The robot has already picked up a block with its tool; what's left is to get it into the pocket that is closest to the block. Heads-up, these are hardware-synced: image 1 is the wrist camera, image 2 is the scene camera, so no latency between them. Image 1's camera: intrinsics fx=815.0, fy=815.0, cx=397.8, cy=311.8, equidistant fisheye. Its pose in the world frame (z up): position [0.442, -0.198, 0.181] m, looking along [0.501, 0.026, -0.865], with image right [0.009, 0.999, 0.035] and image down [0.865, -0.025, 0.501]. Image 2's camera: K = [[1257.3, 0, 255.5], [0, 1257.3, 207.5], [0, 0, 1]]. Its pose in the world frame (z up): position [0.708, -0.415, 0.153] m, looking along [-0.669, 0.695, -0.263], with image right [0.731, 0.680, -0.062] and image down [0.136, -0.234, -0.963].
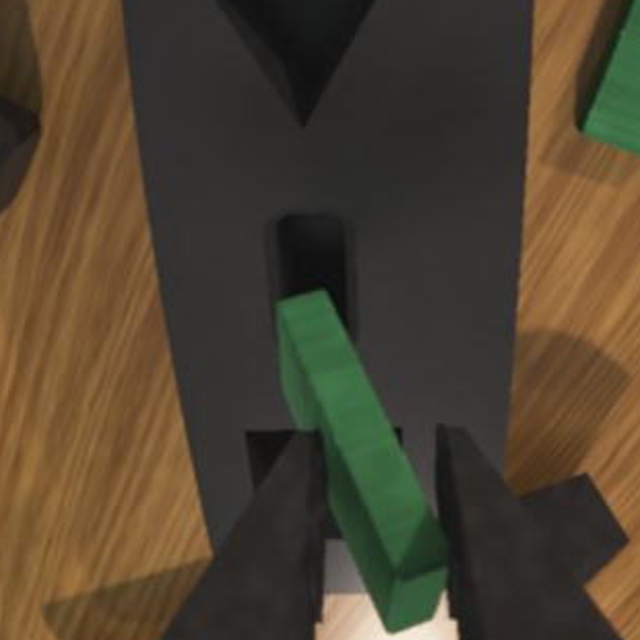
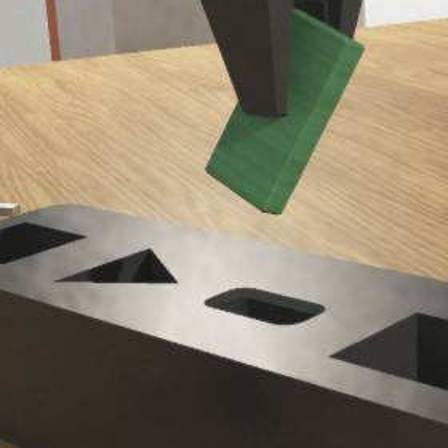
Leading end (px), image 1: (301, 339)
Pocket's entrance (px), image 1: (312, 284)
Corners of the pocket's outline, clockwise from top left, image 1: (272, 219), (343, 217), (349, 345), (284, 347)
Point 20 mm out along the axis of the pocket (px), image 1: (305, 343)
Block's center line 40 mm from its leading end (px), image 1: (407, 575)
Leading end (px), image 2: (241, 193)
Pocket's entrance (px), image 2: (263, 305)
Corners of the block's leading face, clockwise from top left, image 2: (206, 172), (222, 176), (277, 215), (262, 212)
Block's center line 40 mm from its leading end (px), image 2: (317, 40)
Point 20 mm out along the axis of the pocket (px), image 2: (258, 225)
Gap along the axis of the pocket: 27 mm
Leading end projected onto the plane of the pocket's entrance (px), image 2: (248, 301)
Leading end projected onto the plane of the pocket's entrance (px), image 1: (311, 259)
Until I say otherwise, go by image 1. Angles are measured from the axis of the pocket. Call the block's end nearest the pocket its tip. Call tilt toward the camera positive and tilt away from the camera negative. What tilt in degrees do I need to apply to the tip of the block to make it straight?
-17.5°
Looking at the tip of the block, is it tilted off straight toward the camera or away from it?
Toward
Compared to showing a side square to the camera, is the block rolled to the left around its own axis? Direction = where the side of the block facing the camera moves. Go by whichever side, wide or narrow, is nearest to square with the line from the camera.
No
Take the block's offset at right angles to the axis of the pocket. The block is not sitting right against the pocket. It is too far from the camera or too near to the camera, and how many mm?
Too near to the camera, by 5 mm.
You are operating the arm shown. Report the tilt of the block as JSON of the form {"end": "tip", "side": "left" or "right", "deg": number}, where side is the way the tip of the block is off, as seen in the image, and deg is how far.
{"end": "tip", "side": "left", "deg": 24.2}
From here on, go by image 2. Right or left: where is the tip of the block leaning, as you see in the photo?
left
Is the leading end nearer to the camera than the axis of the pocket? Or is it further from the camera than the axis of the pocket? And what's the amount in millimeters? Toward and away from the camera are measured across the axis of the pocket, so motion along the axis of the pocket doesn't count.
Further, 4 mm
